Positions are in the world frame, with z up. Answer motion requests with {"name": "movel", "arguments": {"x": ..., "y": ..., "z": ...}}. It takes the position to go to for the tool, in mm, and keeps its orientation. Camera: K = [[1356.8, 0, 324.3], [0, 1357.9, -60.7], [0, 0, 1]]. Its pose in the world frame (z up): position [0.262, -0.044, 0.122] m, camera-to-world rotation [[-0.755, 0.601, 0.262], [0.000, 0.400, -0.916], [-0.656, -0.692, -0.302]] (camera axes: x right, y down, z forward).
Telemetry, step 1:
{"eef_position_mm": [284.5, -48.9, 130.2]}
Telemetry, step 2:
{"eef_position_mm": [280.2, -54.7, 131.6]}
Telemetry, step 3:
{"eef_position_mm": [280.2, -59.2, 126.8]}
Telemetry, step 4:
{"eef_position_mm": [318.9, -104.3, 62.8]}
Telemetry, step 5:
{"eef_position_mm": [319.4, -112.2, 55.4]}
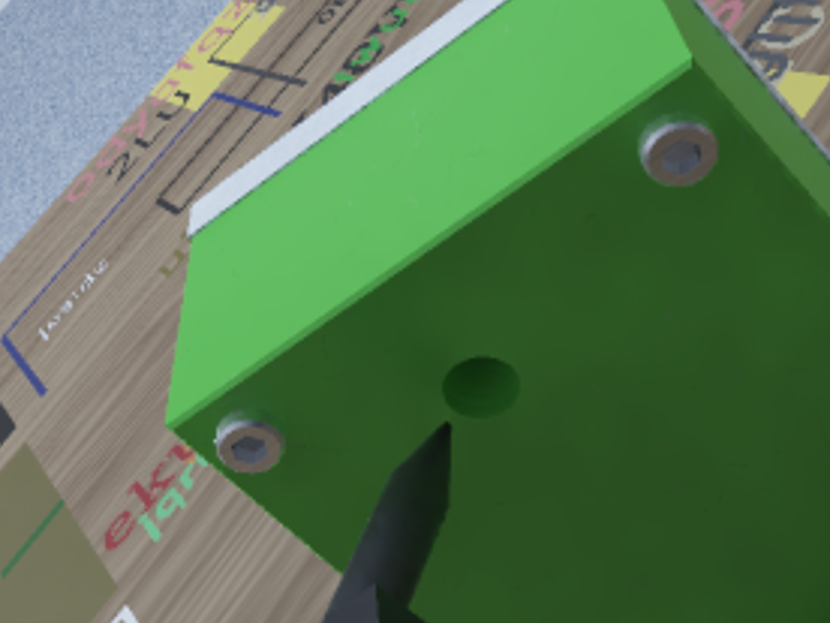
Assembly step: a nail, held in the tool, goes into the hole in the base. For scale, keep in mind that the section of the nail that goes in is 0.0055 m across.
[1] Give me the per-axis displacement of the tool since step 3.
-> [39.2, -53.0, -71.4]
